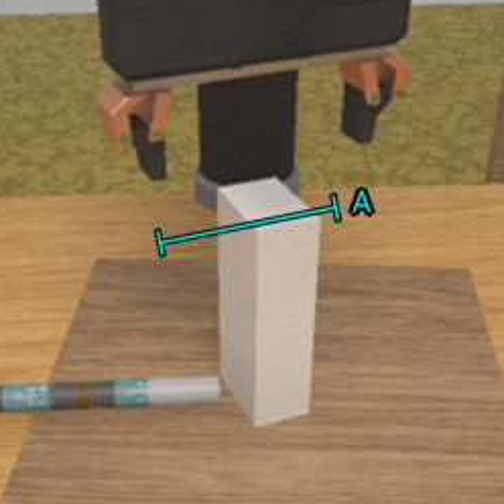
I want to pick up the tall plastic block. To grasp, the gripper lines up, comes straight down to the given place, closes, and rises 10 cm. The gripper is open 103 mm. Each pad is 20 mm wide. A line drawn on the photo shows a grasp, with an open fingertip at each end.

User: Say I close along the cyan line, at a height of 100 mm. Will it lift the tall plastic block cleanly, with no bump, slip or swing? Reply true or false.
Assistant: true
